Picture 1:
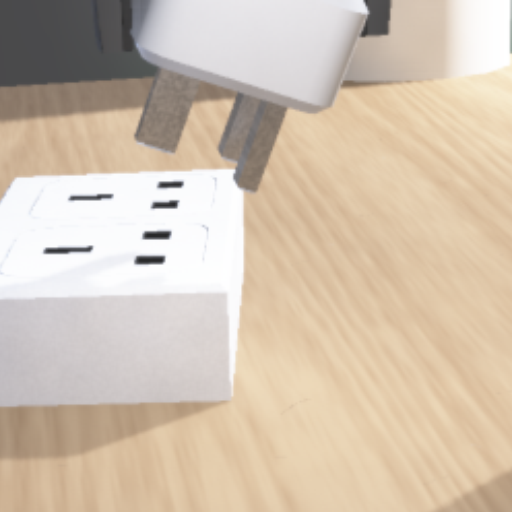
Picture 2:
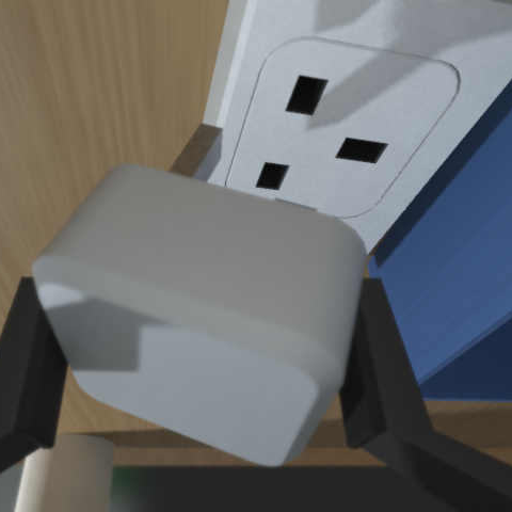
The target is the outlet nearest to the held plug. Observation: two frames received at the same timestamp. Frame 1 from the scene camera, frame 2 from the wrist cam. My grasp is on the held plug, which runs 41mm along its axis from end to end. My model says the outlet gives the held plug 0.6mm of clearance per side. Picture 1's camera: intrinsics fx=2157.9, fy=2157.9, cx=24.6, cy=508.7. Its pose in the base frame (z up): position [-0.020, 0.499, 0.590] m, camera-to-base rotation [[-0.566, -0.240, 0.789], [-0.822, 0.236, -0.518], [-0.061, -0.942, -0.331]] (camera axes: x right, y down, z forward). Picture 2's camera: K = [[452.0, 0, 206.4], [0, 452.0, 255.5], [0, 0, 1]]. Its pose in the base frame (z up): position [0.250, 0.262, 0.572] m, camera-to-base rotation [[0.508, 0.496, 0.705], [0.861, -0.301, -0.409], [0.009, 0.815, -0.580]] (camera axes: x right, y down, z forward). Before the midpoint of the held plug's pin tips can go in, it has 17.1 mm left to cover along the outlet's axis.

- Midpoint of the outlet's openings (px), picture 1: (105,248)
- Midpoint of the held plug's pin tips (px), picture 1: (189,158)
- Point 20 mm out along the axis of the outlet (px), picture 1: (100,148)
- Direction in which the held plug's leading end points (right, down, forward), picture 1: [-0.31, 0.88, 0.37]
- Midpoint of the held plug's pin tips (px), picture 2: (256,199)
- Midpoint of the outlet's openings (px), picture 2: (329,146)
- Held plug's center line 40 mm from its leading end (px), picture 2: (174,383)
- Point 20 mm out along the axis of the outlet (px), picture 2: (346,216)
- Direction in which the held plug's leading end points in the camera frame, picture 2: [0.35, -0.71, 0.61]
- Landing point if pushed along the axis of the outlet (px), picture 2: (250,139)
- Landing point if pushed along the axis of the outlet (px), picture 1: (193,244)

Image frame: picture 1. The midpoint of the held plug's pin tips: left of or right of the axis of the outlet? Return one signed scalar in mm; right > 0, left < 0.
17

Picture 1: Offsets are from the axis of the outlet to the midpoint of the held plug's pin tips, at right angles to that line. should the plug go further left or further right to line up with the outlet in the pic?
further left

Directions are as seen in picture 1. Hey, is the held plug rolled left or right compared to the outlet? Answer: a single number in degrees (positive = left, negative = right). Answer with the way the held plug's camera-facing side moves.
-10

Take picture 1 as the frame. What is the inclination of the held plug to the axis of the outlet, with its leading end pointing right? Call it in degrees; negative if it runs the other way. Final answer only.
-22

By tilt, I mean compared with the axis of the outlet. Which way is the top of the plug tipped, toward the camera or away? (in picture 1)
toward

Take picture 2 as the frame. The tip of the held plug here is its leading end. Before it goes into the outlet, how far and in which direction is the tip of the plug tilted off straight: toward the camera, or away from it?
11° away from the camera

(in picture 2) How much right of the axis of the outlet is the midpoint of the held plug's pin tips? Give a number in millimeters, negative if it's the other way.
-16

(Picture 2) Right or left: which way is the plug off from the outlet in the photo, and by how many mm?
Left, 16 mm
